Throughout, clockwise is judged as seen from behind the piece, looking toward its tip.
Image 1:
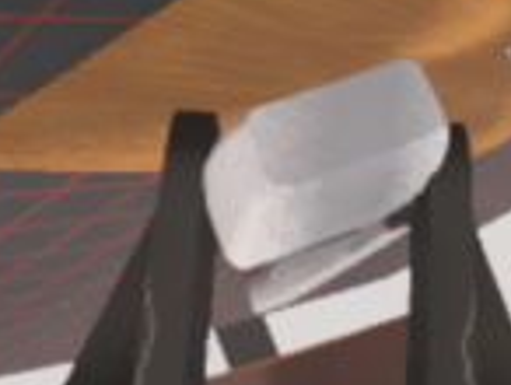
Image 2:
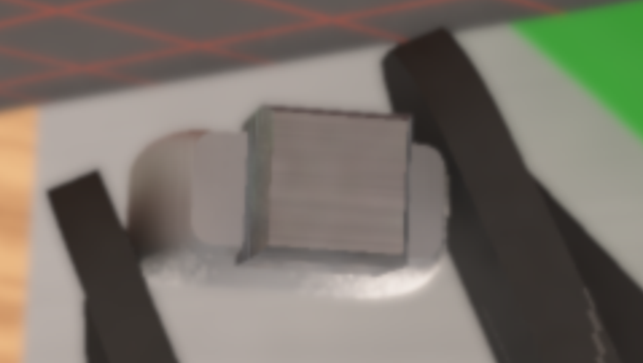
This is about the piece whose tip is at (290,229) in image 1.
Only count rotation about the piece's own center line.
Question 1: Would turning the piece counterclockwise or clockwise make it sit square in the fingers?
Clockwise
